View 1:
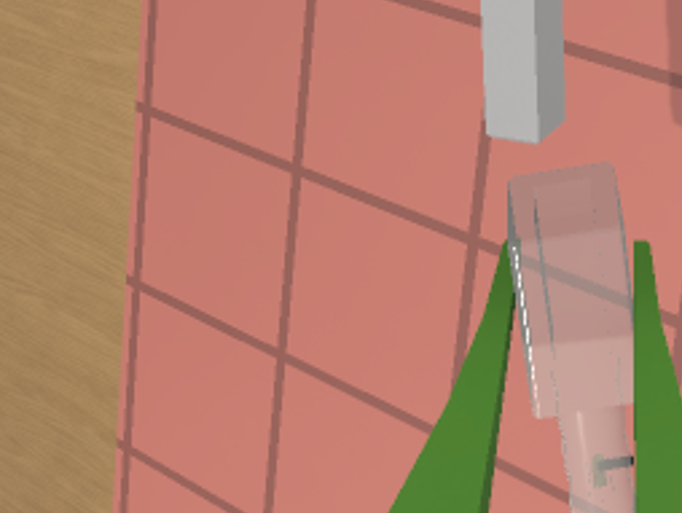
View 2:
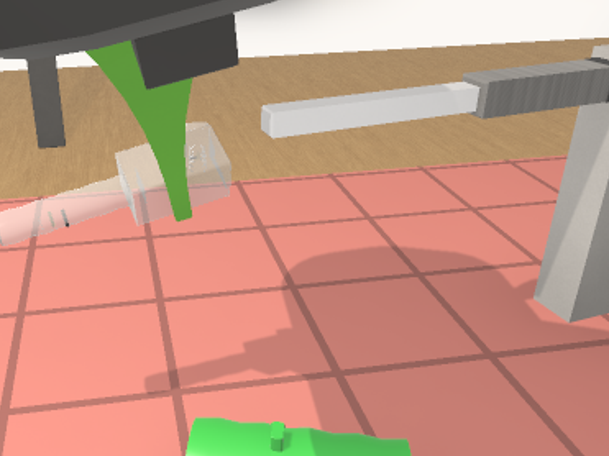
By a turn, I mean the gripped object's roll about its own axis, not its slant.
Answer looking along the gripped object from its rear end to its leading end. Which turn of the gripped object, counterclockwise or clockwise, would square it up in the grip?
Counterclockwise
